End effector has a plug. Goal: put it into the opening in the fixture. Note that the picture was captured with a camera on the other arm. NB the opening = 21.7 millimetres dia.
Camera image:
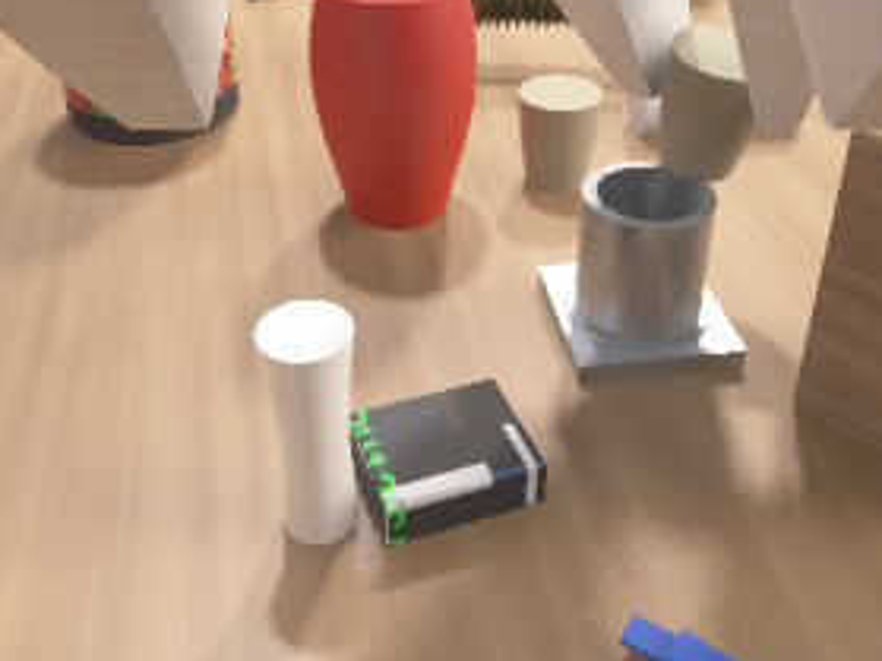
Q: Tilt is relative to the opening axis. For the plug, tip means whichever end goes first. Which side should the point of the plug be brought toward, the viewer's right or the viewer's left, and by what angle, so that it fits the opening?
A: The viewer's right, 7.1°

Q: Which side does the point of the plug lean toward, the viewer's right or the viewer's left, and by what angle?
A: The viewer's left, 7.1°

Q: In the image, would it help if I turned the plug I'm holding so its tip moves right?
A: Yes

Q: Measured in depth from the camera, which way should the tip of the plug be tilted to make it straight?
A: Toward the camera

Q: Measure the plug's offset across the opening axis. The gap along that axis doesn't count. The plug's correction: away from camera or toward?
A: Toward the camera.

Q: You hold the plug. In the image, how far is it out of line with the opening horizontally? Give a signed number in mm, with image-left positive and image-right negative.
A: -8.6 mm

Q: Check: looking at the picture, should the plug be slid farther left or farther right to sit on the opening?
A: Farther left
